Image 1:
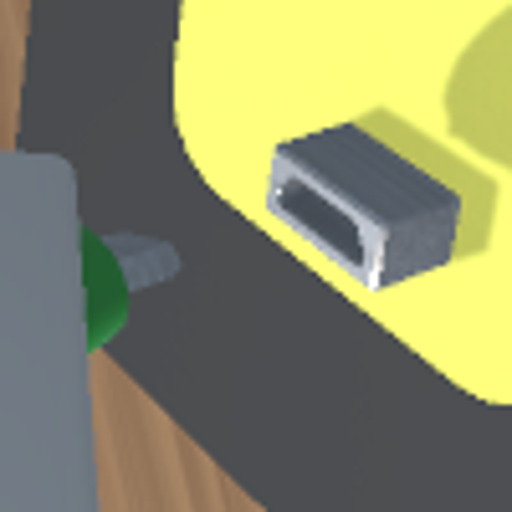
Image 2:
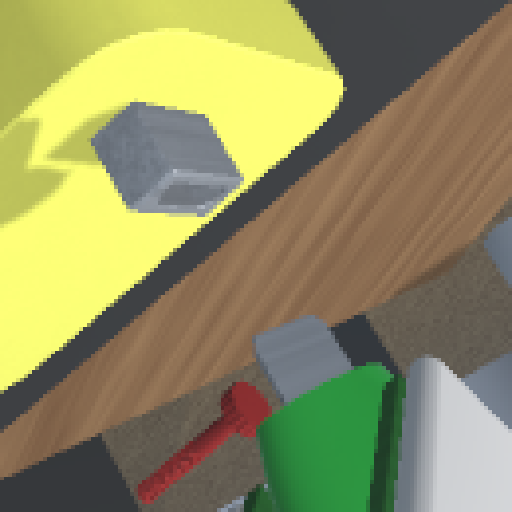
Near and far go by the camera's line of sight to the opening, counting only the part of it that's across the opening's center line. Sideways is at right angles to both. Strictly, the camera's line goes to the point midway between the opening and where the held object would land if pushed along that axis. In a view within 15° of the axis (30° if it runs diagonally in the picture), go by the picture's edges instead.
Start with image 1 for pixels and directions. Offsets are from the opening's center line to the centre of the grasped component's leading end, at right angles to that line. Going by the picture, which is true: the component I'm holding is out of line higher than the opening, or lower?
higher
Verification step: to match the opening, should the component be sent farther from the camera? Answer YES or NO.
NO
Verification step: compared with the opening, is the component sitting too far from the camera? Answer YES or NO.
YES
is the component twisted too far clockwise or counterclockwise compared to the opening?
counterclockwise
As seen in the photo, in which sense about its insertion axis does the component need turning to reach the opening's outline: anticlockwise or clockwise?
clockwise
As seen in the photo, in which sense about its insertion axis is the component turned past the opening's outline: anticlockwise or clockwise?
anticlockwise
